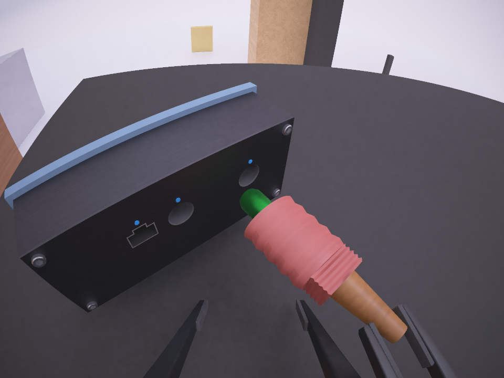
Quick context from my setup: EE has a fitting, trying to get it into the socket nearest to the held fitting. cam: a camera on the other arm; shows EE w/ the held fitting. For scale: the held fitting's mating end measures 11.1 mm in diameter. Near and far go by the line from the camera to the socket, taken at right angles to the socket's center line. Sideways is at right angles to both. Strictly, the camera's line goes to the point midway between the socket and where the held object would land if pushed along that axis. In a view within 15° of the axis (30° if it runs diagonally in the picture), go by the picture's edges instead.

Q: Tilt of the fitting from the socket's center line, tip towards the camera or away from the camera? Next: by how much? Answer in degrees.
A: Towards, 0.5°
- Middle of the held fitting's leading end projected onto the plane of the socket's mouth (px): (233, 183)
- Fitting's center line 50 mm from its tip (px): (332, 275)
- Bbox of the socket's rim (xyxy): [239, 165, 258, 185]
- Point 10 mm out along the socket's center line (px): (263, 187)
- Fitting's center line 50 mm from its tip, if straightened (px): (332, 275)
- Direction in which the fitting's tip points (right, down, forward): [-0.65, -0.58, 0.49]
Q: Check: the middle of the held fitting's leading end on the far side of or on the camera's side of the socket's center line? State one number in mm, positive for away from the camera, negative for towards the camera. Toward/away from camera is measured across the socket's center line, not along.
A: -6
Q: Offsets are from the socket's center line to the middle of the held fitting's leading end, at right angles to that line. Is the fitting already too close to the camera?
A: Yes
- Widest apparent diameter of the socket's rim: 25 px
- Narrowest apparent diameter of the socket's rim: 13 px
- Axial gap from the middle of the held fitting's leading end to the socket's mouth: 10 mm
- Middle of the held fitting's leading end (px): (247, 196)
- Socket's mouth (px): (249, 175)
